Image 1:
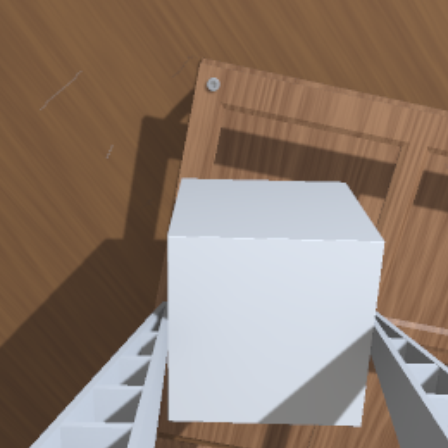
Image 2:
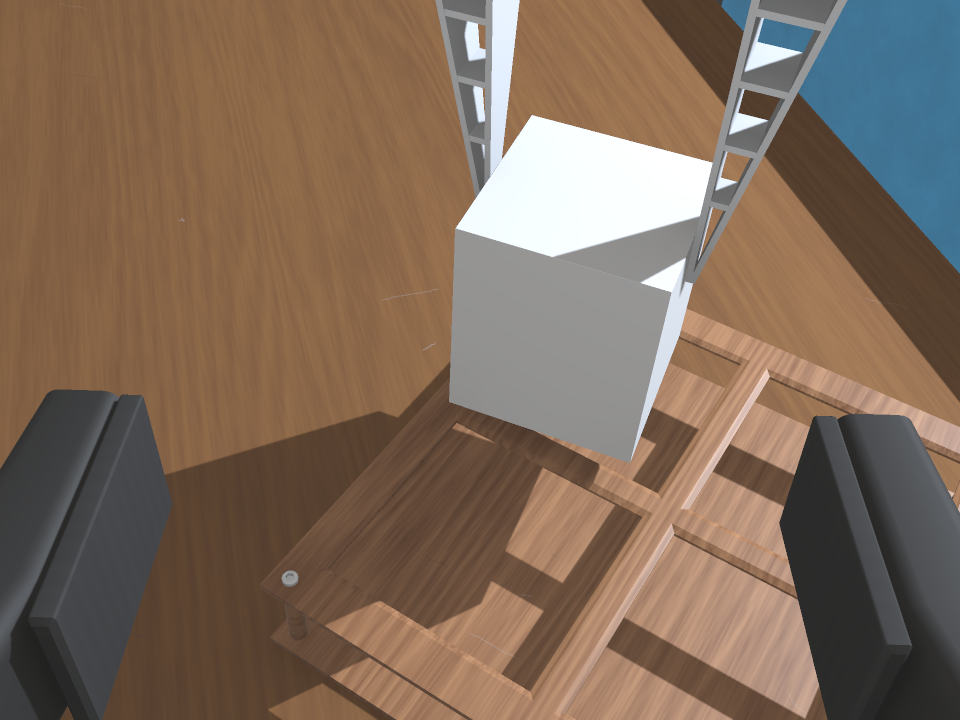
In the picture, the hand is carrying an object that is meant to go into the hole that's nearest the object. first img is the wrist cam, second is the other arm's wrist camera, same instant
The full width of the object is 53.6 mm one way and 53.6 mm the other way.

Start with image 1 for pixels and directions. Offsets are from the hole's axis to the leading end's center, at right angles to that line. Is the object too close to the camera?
No.
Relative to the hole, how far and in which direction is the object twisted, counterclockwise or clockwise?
It's twisted 10° counterclockwise.
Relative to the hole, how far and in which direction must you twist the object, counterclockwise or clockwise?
Twist it 10° clockwise.
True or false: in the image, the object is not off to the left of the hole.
False
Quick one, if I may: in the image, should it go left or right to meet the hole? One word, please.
right
